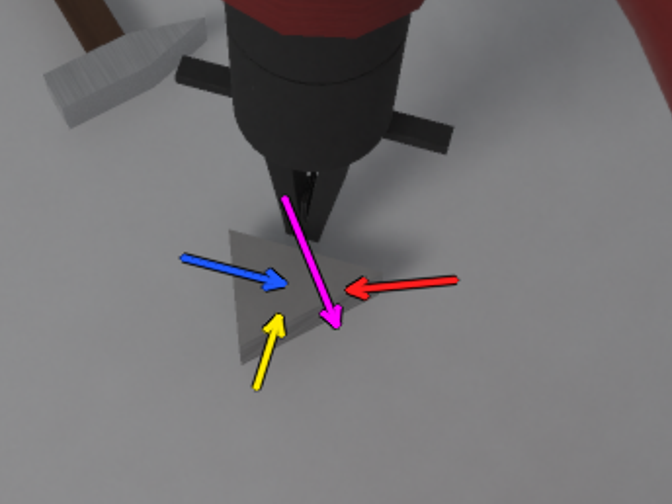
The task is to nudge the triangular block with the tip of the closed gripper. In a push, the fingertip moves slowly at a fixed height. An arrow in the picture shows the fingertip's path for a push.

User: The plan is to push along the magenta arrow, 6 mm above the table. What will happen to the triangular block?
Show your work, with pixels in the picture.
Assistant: The push goes from (284, 198) to (336, 324).
In the picture, it goes mostly down.
The center of mass is at (283, 293). Projected to the push's height, it's at (283, 299).
The push's line passes right of the center of mass.
Pushing down, right of the center of mass, turns it clockwise.
Answer: It slides, and turns clockwise by about 35° (seen from above).
